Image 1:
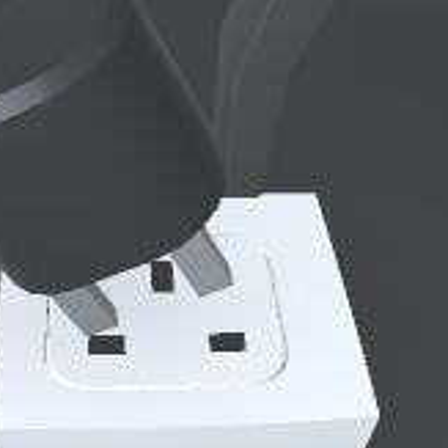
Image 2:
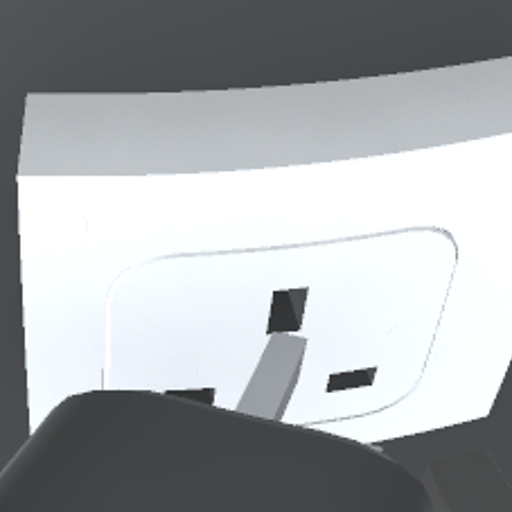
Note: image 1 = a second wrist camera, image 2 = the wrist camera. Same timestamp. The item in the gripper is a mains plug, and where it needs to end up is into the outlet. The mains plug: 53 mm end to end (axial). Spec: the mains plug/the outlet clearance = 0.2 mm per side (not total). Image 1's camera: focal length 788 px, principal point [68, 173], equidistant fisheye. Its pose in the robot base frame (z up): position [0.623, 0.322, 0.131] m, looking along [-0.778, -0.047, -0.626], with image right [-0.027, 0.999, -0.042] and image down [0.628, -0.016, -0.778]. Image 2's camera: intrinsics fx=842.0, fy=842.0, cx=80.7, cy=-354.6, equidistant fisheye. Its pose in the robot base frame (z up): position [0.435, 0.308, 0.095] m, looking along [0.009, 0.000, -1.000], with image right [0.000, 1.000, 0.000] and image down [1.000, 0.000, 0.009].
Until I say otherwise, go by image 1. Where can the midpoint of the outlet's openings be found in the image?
[164, 305]
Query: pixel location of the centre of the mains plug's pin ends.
[155, 266]
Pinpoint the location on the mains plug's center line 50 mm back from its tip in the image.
[8, 62]
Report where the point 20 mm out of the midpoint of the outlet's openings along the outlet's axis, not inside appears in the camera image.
[169, 228]
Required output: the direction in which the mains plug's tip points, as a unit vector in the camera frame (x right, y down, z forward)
[0.50, 0.67, 0.55]
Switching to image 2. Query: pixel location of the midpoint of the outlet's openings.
[280, 348]
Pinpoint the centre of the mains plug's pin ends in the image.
[279, 390]
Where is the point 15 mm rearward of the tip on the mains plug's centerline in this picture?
[236, 481]
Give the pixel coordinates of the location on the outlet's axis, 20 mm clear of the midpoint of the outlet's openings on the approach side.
[312, 463]
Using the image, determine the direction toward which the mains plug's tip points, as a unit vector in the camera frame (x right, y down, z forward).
[0.46, -0.03, 0.89]
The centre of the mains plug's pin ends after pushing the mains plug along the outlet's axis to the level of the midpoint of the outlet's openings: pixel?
[266, 341]
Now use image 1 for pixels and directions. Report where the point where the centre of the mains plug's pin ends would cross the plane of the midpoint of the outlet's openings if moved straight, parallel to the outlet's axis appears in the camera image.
[153, 298]
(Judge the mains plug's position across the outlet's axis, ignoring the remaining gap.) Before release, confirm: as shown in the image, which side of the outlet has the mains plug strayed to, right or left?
Left
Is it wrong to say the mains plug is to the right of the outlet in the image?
Yes
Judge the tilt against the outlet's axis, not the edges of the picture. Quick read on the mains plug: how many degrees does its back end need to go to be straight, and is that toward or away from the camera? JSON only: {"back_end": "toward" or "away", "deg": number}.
{"back_end": "away", "deg": 4}
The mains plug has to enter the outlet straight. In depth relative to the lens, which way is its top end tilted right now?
Toward the lens
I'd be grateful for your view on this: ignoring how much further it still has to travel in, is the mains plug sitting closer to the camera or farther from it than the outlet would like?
farther
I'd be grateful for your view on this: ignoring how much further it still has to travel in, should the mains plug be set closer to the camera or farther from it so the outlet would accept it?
closer
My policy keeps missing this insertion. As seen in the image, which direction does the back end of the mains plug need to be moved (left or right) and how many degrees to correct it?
Right, 27 degrees
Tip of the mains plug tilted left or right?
Right
